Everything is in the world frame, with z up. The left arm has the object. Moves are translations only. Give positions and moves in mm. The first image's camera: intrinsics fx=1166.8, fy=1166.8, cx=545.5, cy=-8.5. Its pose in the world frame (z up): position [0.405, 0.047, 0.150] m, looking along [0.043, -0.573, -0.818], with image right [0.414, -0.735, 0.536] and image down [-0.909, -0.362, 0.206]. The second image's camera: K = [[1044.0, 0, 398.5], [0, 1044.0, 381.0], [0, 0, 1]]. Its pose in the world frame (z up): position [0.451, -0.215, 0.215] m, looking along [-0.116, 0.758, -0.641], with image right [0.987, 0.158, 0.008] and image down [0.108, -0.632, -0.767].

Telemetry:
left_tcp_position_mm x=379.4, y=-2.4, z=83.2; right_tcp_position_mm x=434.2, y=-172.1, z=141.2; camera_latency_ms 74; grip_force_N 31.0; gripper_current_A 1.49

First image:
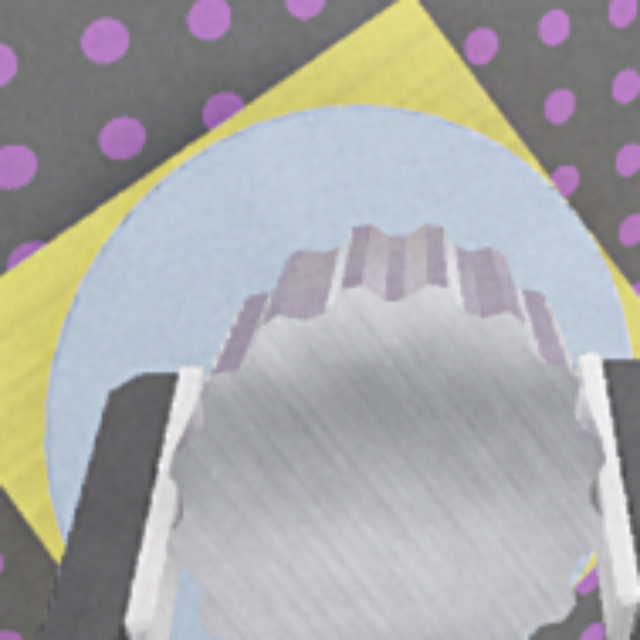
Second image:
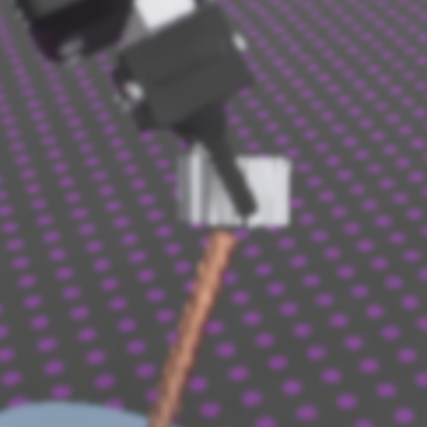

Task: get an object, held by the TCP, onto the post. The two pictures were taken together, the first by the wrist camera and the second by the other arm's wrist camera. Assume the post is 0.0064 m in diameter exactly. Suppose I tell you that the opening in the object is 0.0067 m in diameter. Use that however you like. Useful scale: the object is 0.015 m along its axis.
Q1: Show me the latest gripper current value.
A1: 1.49 A
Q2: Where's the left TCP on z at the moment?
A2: 83.2 mm
